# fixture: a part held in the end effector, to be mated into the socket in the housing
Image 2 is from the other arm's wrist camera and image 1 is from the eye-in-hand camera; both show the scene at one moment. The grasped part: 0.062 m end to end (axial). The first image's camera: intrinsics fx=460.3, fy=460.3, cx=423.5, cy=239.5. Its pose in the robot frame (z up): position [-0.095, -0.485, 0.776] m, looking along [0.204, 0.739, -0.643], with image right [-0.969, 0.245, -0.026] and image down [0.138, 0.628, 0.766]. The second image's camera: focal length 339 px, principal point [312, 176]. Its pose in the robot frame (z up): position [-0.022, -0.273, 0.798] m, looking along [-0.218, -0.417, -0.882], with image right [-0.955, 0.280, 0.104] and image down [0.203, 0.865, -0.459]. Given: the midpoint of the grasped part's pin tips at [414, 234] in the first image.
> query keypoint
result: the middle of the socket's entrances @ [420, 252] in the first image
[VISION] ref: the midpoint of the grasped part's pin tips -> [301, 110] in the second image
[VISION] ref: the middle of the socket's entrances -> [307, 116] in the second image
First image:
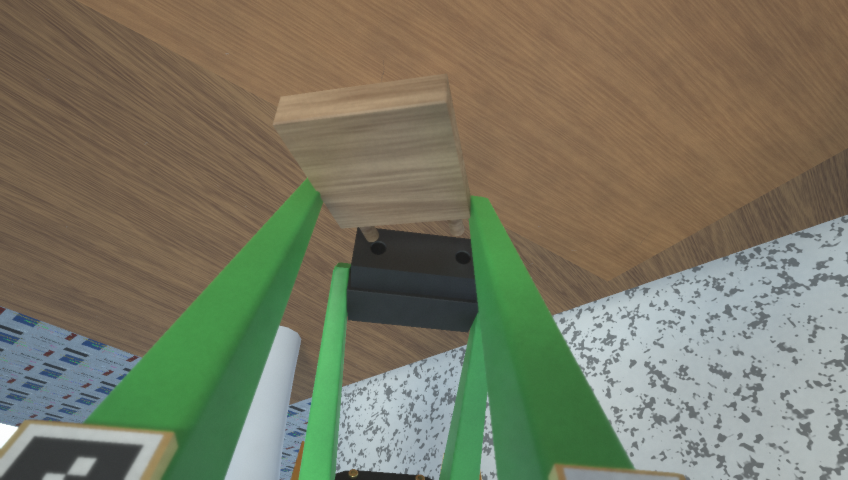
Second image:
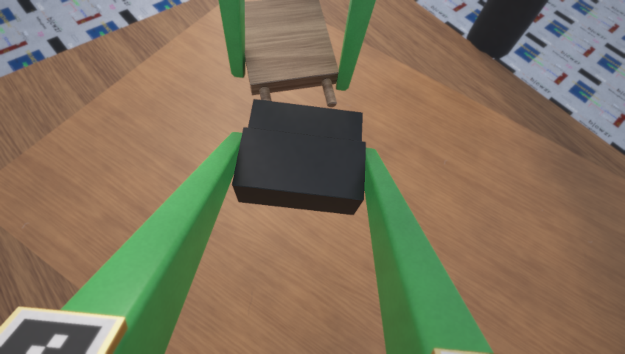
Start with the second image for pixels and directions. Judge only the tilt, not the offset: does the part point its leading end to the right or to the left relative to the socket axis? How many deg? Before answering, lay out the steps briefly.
Leading end at [301, 110]
50 mm back along its center line: [281, 24]
If it were straight, that would be at [311, 31]
The difference has a component of 30.0 px to the left
At about 1.93 px/mm, that's 30.0 / 1.93 = 15.5 mm
Its tail end leans asin(15.5 / 50) = 18° that way, so its leading end points to the right
Final answer: right, 18°

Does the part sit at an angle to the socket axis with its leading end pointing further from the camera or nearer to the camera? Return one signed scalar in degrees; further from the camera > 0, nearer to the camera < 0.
5

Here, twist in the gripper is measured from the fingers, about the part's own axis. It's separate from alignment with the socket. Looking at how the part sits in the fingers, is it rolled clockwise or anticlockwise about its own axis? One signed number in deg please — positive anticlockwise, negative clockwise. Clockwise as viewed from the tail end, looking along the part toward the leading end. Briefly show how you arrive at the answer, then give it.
Across its leading end, its midline runs from [264, 115] to [337, 104]
Square in the fingers, that would run from [264, 116] to [337, 104]
So it's rolled about 1° anticlockwise
Final answer: 1

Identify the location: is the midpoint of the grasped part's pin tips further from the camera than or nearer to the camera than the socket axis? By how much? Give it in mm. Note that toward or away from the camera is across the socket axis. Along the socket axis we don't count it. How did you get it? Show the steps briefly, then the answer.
The second image: leading end at [301, 110], socket at [307, 116]
The first image: leading end at [414, 234], socket at [420, 252]
Let g be the gap along the axis, d the offset away from the second image's camera, and s the offset to the right in the second image
s ≈ -3.1 mm
In the second image it looks 2.7 mm out along the axis: 0.84 g - 0.55 d - 0.01 s = 2.7
In the first image it looks 5.9 mm out along the axis: 0.56 g + 0.82 d + 0.1 s = 5.9
Solving: g = 5.6 mm, d = 3.7 mm
Final answer: further, 3.7 mm

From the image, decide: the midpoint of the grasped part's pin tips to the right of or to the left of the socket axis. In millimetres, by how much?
left, 3.1 mm

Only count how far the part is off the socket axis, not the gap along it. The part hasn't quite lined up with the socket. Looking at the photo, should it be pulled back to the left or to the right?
It should be pulled back to the right.
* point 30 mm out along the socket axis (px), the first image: [432, 198]
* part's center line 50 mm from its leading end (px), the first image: [372, 134]
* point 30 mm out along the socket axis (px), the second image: [313, 65]
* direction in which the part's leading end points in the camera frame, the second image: [0.21, 0.93, -0.29]
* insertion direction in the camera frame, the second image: [-0.09, 0.91, -0.40]
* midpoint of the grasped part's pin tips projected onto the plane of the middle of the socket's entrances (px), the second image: [300, 120]
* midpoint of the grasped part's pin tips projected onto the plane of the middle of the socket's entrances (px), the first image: [412, 243]

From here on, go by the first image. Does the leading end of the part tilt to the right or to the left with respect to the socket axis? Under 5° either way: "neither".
right

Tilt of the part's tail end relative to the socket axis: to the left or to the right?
left
